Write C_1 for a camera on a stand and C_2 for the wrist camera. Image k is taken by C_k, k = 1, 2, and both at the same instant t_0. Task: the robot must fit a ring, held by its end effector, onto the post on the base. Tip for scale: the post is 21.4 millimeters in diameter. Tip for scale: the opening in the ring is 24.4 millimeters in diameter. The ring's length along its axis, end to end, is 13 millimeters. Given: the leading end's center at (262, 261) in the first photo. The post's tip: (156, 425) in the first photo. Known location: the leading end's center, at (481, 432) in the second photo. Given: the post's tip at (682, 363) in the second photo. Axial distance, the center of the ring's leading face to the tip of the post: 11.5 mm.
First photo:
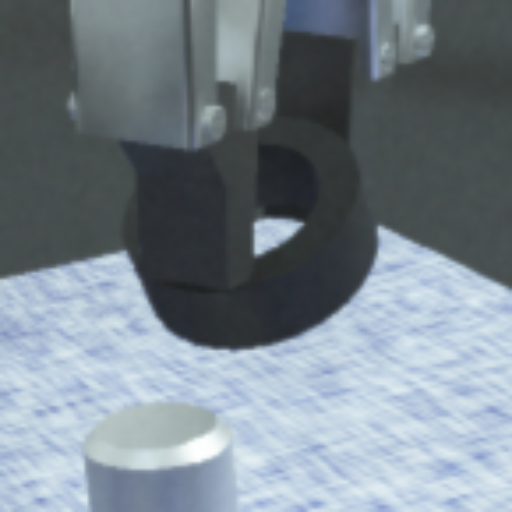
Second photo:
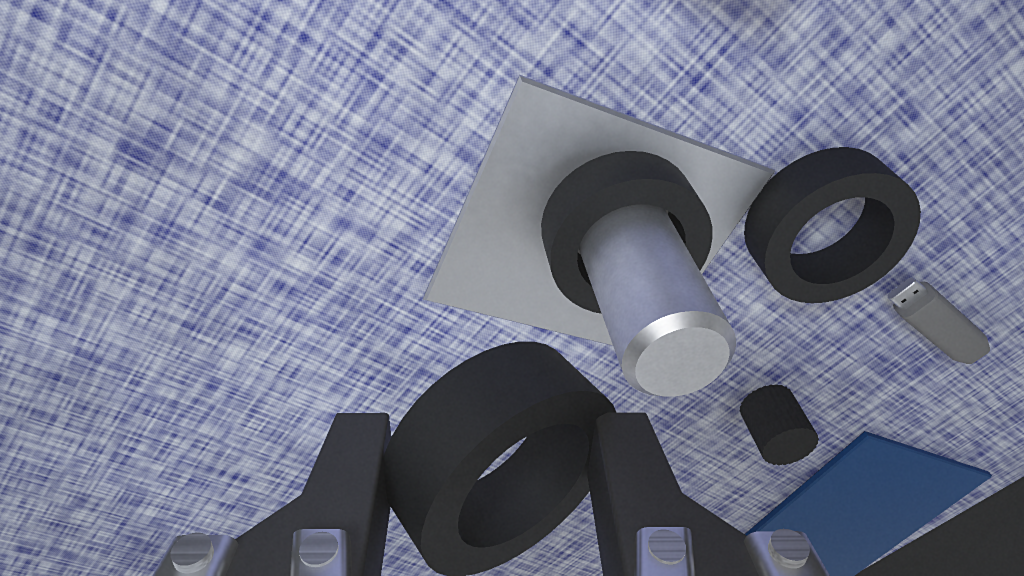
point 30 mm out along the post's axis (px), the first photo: (137, 221)
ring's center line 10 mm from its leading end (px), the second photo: (516, 474)
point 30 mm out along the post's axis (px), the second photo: (747, 505)
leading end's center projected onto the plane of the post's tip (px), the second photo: (475, 381)
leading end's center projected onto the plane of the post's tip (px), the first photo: (267, 332)
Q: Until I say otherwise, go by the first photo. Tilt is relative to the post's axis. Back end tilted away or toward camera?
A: toward
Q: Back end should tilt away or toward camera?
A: away
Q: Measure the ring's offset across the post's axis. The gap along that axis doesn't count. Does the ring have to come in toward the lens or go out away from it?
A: in
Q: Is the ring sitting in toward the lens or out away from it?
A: out
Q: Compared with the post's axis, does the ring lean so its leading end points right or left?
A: right
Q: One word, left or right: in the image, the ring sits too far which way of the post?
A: right
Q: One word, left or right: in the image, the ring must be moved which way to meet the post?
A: left
